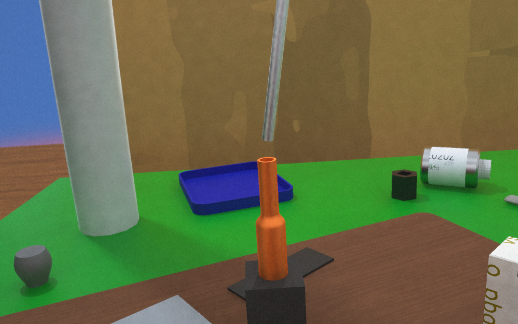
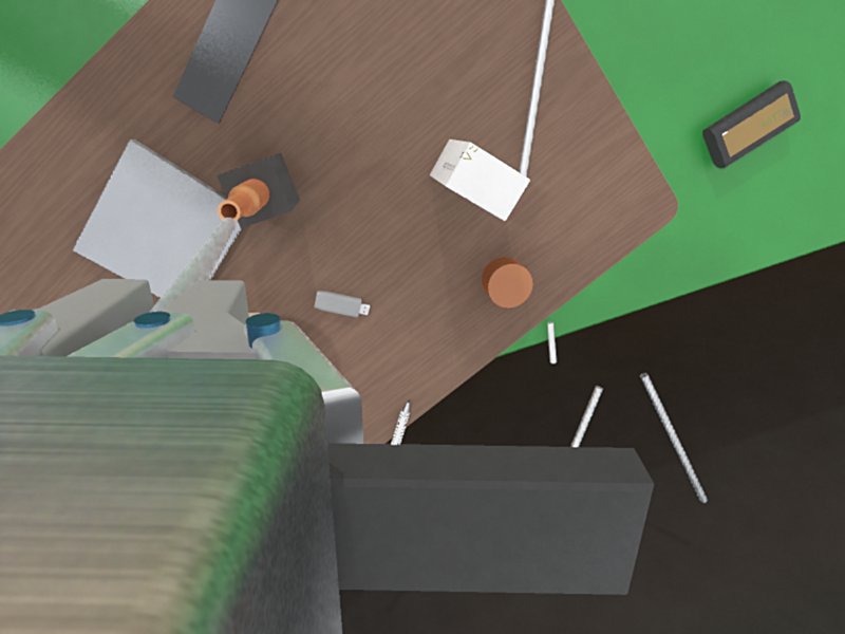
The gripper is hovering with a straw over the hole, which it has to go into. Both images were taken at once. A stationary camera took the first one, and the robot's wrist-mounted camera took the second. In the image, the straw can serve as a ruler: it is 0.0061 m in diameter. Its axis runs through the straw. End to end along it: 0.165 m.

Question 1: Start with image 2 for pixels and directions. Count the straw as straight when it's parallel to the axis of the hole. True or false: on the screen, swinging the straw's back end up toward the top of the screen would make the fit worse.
True

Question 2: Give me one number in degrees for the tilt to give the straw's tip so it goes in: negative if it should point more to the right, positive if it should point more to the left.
-9°

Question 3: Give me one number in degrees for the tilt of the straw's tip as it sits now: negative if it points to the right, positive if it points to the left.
+9°

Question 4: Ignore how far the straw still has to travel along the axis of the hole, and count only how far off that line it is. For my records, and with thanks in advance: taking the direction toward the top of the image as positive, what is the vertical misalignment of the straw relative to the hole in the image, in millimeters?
-4 mm

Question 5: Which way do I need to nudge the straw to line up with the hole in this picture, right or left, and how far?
Left, 2 mm

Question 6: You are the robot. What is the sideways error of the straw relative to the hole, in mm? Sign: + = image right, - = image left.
+2 mm

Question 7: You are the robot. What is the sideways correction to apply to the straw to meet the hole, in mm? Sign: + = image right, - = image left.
-2 mm
